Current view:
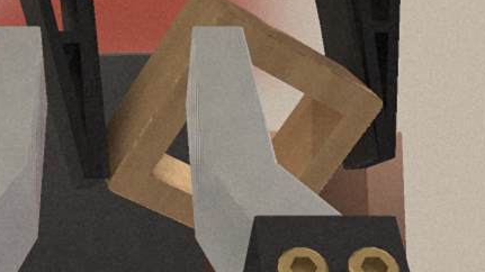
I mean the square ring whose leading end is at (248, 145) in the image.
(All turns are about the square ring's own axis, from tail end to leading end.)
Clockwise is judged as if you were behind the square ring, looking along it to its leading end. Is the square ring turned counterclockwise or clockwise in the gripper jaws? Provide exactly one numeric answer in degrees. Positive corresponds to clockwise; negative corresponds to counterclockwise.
-30
